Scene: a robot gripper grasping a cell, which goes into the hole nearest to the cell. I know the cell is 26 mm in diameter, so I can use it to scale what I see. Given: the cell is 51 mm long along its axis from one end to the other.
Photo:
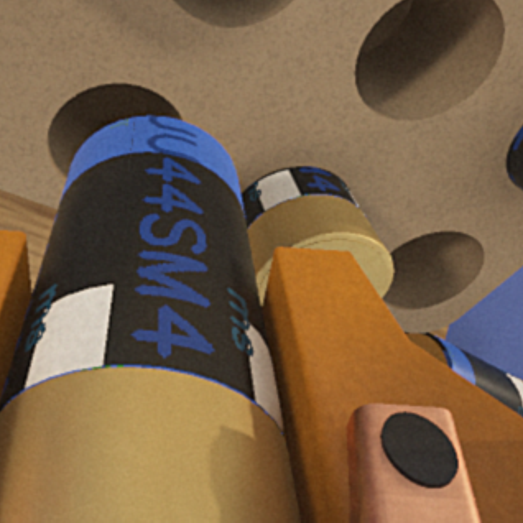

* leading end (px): (152, 188)
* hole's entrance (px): (117, 146)
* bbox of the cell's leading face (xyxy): [68, 115, 237, 251]
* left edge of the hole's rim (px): (47, 151)
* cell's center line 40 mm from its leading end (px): (137, 466)
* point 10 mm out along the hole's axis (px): (119, 178)
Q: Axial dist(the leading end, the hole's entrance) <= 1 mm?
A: no
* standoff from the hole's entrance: 0.0186 m
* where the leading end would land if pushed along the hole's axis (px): (144, 125)
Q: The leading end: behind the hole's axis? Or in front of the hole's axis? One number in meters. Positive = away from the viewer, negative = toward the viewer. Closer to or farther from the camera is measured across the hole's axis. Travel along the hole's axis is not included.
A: -0.0040
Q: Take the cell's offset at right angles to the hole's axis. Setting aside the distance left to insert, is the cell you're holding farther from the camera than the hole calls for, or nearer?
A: Nearer
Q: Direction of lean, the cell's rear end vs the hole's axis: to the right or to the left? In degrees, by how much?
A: left, 6 deg
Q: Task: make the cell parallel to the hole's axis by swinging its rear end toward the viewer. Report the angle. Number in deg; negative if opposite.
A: -2
